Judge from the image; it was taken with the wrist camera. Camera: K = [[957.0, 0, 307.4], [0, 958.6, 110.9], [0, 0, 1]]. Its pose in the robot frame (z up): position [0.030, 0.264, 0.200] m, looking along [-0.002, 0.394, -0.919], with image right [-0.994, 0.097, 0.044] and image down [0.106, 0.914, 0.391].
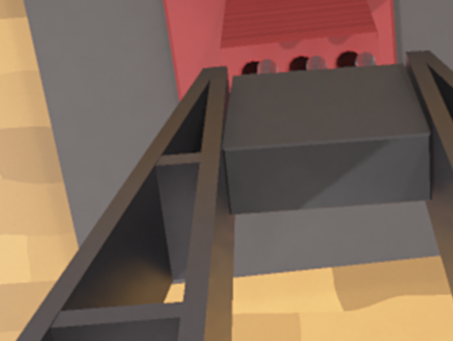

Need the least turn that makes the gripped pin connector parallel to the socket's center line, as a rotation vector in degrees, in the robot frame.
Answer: [-2, -1, 0]
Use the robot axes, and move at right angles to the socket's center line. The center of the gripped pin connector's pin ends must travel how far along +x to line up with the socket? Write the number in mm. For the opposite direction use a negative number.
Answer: +2.4
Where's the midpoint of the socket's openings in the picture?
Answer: [302, 69]
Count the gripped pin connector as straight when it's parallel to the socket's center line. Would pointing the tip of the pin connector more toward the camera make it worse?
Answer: No
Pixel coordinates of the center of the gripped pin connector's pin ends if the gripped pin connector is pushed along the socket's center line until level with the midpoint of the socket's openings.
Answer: [315, 55]
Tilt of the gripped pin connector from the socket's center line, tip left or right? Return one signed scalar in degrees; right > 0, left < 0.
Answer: +1
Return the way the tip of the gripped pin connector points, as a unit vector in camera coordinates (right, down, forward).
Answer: [-0.03, -0.36, 0.93]
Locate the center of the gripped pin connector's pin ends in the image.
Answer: [316, 64]
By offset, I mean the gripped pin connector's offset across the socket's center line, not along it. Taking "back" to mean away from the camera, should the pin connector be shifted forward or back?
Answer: back
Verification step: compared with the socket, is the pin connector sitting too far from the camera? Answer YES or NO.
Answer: NO
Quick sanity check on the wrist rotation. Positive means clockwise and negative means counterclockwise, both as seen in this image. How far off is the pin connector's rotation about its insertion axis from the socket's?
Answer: 2°
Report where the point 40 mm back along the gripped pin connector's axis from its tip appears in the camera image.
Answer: [327, 166]
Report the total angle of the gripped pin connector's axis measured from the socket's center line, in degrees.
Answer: 2 degrees
